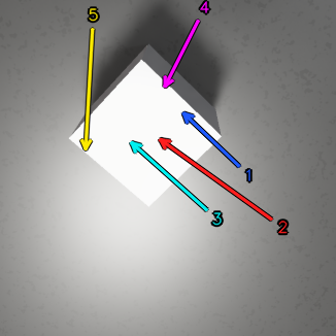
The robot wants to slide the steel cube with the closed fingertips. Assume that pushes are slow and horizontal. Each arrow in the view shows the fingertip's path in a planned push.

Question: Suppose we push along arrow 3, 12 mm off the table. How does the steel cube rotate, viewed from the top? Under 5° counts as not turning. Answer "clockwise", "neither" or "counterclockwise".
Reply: clockwise
